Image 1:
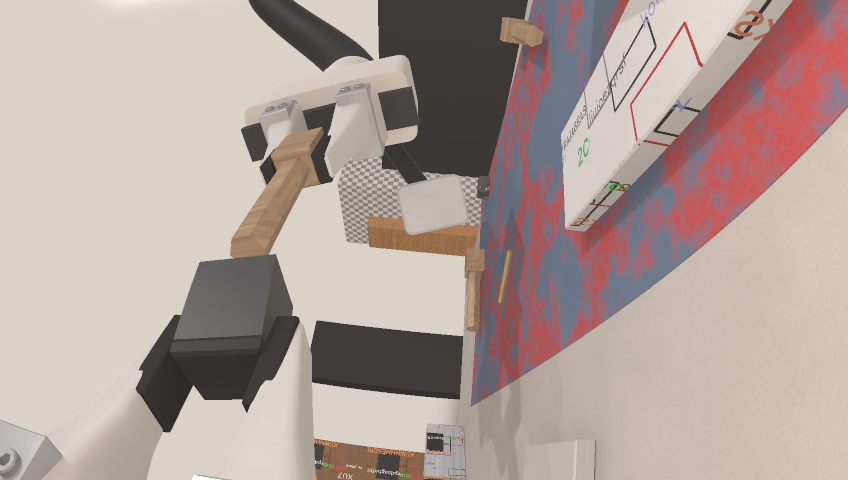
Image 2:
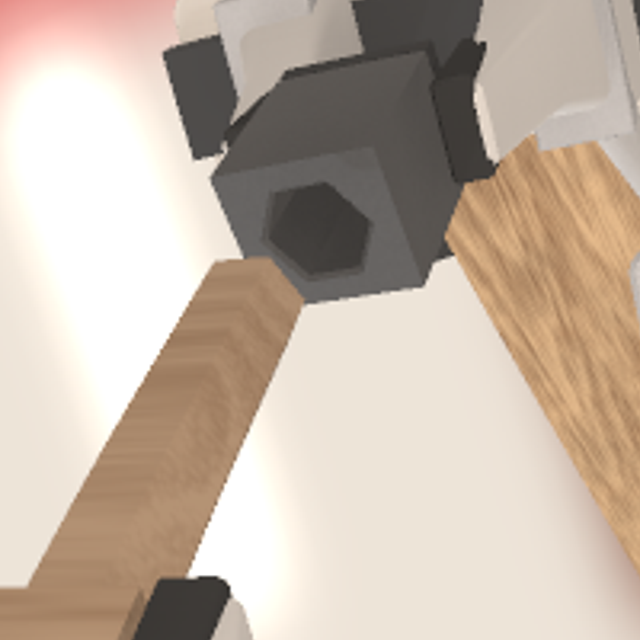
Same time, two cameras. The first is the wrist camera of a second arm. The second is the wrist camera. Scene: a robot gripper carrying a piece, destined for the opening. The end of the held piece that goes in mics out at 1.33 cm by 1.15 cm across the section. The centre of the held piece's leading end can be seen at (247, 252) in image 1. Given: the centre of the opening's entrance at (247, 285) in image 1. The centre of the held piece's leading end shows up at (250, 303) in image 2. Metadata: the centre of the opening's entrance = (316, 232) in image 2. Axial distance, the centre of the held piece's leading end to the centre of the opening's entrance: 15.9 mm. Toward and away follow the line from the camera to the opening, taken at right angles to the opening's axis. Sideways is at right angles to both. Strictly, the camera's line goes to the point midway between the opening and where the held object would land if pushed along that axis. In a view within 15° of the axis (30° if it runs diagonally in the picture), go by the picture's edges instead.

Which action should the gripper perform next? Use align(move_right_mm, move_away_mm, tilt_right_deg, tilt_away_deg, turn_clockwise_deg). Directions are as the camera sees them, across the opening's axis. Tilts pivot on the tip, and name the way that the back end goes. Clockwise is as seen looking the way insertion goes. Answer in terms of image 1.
align(2.4, -2.3, -9, -2, -9)
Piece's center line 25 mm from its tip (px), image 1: (270, 212)
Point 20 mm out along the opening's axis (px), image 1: (258, 240)
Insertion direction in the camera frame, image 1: [0.13, 0.62, -0.77]
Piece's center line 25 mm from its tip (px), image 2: (191, 419)
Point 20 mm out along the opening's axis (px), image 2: (266, 327)
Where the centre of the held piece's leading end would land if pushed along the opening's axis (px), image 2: (291, 230)
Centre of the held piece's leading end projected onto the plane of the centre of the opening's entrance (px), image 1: (238, 288)
